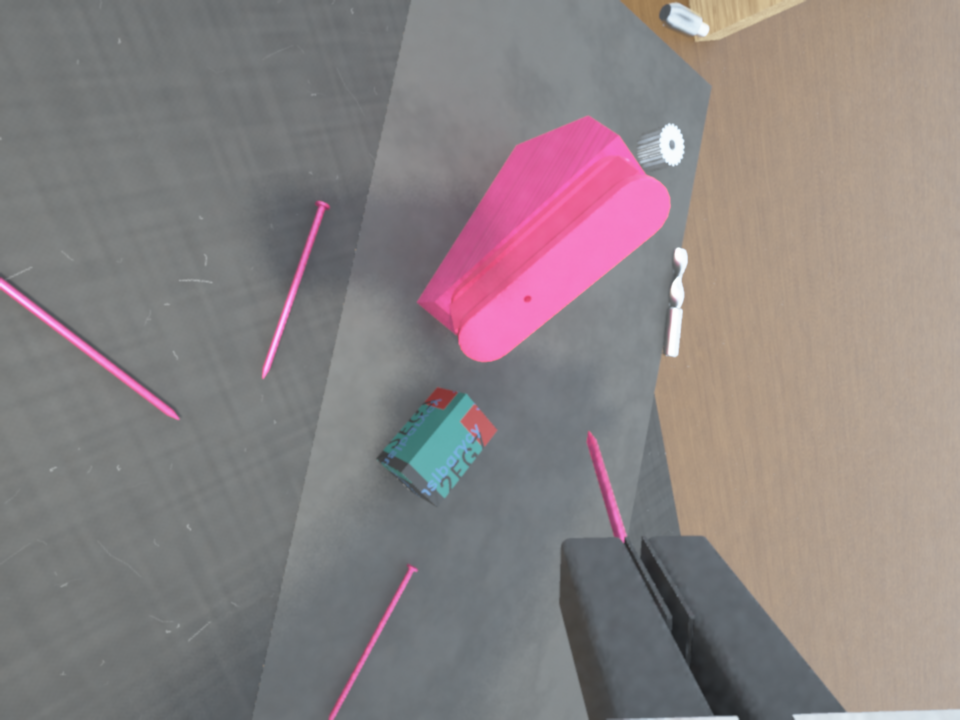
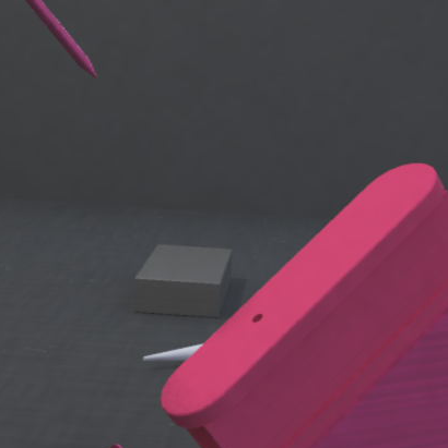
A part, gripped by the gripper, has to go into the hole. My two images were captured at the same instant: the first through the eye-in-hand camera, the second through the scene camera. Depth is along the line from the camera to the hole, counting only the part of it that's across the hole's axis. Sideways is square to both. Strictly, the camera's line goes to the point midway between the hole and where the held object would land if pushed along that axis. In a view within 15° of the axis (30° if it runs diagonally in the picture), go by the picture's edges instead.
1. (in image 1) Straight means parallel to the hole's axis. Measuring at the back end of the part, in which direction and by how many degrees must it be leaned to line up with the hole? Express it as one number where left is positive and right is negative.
-5°

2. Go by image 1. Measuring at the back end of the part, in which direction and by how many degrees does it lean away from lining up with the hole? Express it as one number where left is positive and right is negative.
+5°

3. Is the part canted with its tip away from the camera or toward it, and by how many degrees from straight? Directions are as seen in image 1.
Tip away from the camera, 5°

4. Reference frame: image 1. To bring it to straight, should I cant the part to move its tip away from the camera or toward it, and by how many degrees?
Tip toward the camera, 5°
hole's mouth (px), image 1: (527, 299)
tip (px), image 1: (588, 431)
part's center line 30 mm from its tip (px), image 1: (613, 515)
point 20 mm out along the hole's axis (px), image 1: (539, 324)
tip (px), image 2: (96, 77)
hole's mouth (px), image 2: (257, 318)
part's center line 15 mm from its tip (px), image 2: (54, 26)
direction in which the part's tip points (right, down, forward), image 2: [0.58, 0.65, 0.48]
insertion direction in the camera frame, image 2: [0.48, 0.67, 0.57]
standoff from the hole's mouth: 79.2 mm
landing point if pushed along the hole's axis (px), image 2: (257, 316)
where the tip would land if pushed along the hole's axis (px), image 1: (527, 297)
